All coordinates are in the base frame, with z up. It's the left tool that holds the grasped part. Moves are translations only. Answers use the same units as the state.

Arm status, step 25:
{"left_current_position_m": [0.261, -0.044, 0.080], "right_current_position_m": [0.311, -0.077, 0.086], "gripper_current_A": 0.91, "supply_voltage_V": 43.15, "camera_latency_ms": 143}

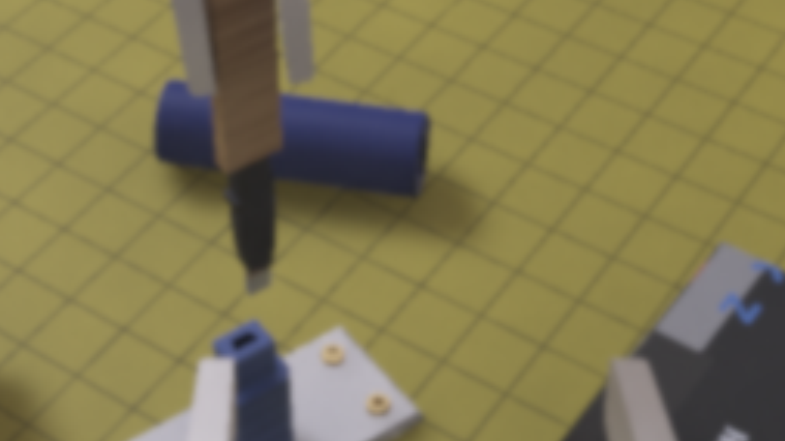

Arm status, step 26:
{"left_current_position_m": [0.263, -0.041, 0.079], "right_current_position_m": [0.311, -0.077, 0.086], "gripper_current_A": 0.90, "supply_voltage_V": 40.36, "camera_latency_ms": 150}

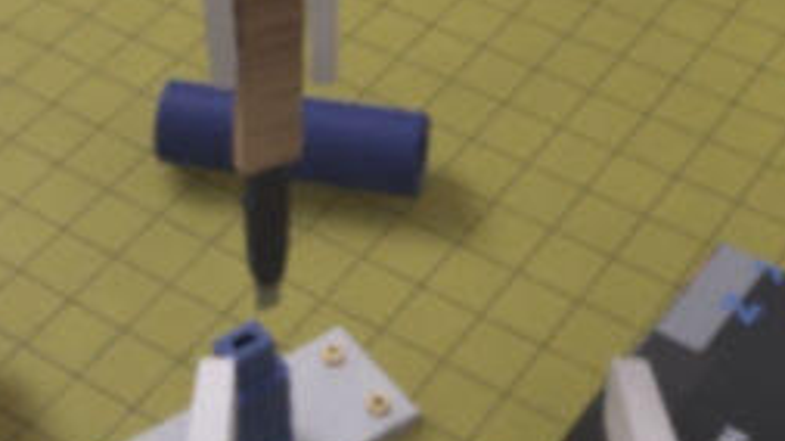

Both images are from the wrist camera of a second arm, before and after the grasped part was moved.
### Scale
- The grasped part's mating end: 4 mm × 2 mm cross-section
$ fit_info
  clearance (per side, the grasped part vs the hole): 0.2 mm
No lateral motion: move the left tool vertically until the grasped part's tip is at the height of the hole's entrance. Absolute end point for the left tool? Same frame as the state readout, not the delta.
[0.263, -0.041, 0.073]

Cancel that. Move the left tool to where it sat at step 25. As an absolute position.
[0.261, -0.044, 0.080]

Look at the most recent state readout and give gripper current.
0.90 A

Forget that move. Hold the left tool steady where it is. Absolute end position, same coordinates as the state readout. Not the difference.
[0.263, -0.041, 0.079]
